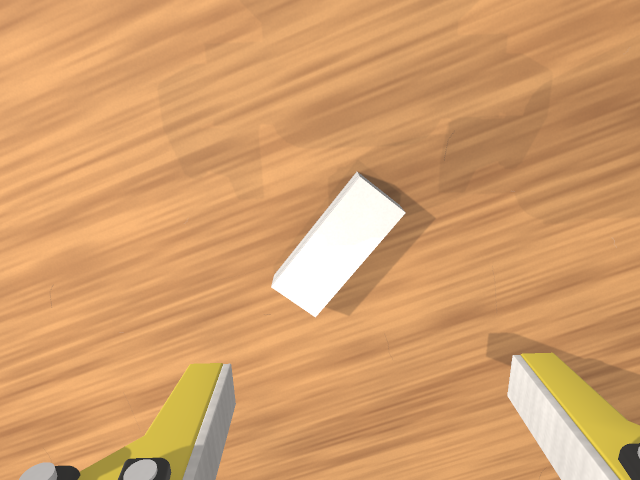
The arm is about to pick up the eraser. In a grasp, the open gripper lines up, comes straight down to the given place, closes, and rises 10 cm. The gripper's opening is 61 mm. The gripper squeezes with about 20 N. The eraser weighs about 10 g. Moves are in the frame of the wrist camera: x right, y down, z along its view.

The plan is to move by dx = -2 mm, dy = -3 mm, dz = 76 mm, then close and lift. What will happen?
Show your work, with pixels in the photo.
Open fingertips: (268, 312) and (419, 307)
Their height above the table: 5 mm
Way in: clear.
The fingers overlap it by 6 mm from their tips.
They only catch its edge, so the first finger pushes it aside.
Answer: A finger catches its edge, and pushes it aside.
